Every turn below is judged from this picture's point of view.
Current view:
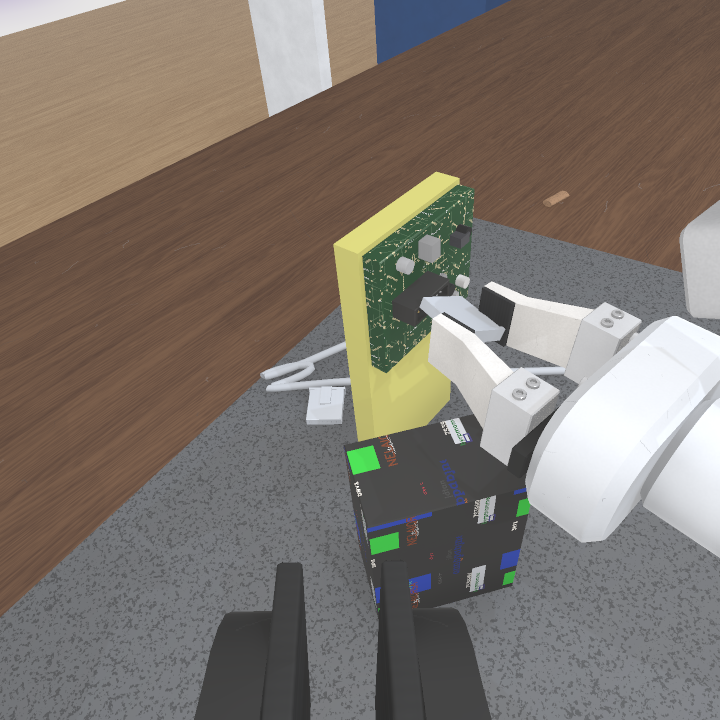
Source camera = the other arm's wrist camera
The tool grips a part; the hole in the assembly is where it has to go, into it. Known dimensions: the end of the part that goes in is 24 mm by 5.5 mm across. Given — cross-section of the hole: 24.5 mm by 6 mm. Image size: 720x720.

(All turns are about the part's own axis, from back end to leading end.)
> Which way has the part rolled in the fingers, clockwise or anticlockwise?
clockwise
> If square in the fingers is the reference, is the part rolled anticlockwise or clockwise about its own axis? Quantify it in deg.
clockwise, 19°
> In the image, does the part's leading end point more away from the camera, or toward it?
away
